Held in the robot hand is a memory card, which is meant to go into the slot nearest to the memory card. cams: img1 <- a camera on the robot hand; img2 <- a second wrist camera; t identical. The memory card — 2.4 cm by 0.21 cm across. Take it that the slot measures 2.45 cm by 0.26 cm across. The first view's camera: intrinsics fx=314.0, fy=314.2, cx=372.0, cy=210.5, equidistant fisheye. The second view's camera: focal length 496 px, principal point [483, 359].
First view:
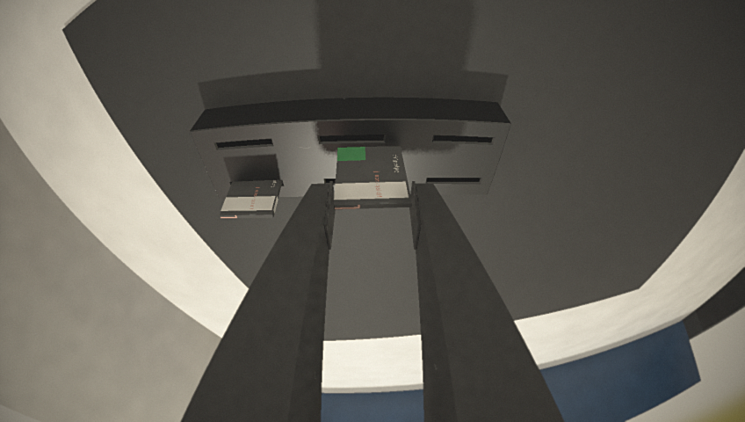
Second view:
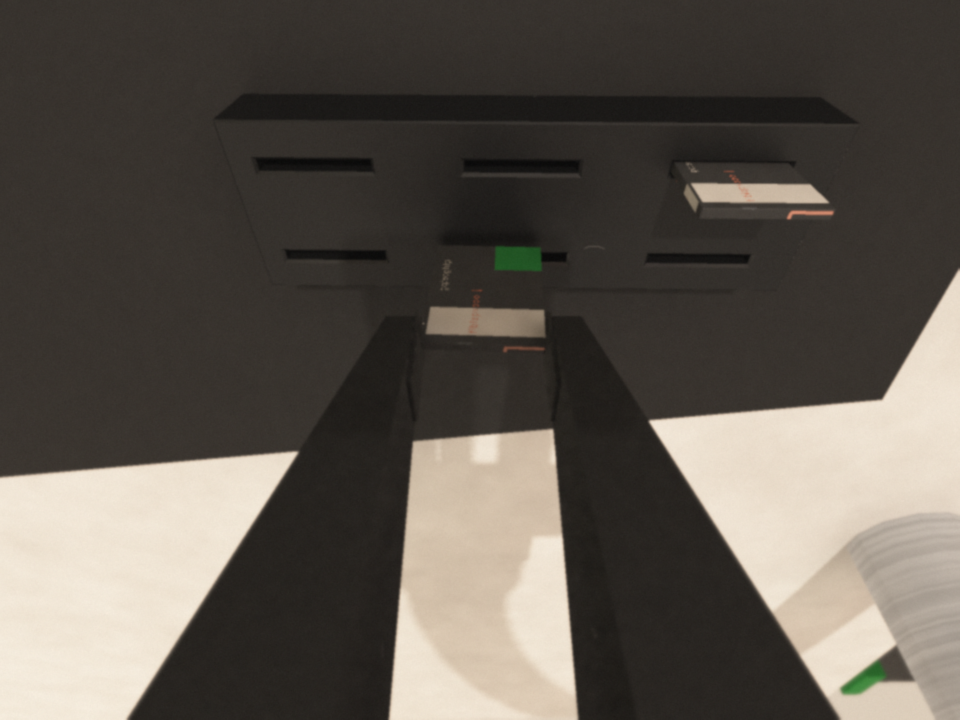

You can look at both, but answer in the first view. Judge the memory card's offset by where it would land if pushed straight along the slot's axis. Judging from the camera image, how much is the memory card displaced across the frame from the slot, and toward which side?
6.8 mm toward the right

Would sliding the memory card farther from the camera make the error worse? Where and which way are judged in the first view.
Yes

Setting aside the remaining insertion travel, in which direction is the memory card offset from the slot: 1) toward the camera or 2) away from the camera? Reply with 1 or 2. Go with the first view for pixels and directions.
2

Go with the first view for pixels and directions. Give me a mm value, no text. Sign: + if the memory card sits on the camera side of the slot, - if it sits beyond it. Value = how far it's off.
-3.2

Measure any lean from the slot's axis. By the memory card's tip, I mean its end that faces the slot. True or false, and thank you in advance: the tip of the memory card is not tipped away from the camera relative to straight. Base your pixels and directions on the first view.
False
